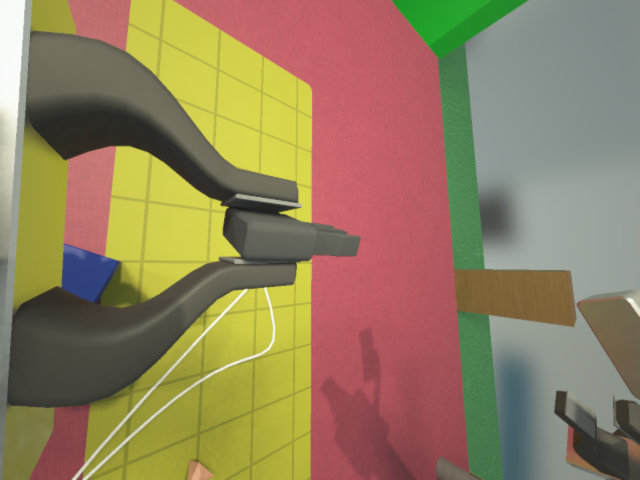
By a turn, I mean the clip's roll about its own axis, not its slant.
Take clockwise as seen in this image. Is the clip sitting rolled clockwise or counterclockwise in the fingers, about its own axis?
clockwise
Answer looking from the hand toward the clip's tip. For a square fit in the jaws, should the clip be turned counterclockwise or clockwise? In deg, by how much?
counterclockwise, 17.6 degrees
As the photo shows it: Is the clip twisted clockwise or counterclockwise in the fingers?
clockwise
